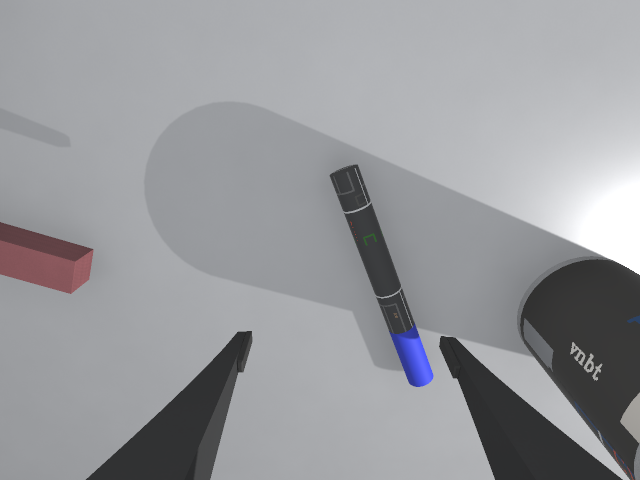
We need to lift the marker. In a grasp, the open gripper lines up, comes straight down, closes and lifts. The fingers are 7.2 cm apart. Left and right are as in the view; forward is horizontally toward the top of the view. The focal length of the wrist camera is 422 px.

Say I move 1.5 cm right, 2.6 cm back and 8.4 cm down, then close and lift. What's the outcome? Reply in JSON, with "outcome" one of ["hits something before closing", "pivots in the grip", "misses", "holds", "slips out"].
{"outcome": "holds"}

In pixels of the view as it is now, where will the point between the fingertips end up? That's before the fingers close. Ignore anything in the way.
(363, 297)

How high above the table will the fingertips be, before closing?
0.6 cm
